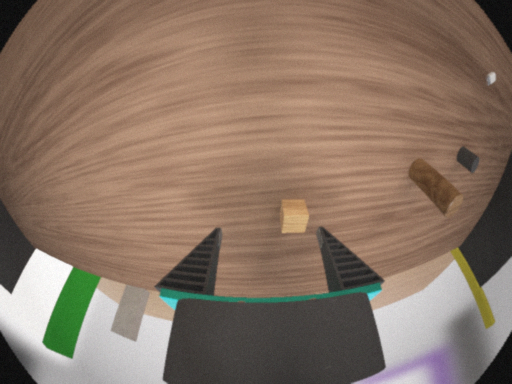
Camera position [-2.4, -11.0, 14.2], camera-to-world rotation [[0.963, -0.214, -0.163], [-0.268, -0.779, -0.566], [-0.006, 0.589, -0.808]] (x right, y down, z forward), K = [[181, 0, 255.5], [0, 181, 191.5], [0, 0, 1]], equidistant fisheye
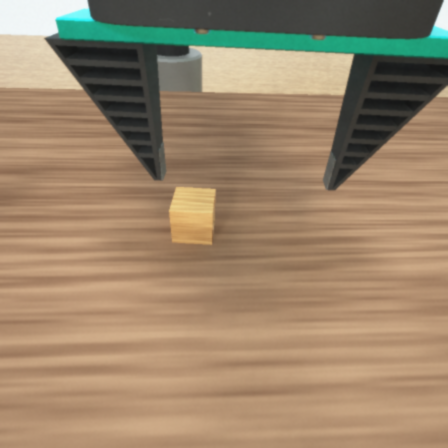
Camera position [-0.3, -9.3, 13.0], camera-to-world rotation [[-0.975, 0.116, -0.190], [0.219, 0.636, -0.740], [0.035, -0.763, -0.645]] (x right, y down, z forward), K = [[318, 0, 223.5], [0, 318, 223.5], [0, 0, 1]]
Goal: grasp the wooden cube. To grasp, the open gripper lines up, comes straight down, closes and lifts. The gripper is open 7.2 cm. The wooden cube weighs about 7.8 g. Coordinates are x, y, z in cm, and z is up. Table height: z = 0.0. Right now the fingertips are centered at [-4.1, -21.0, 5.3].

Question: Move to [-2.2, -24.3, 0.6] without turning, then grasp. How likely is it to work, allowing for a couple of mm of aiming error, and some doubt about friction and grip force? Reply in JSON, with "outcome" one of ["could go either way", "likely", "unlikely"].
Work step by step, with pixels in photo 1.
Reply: Open fingertips: [257, 214] and [324, 213]
Their height above the table: 0.6 cm
Way in: clear.
The fingers overlap it by 1.7 cm from their tips.
Width at the pads: 2.3 cm
Once gripped, the pads press on it head-on.
Weight: about 7.8 g
Center of mass: [293, 216], 0.3 cm horizontally from the middle of where it's gripped
The pads can hold that.
Answer: {"outcome": "likely"}
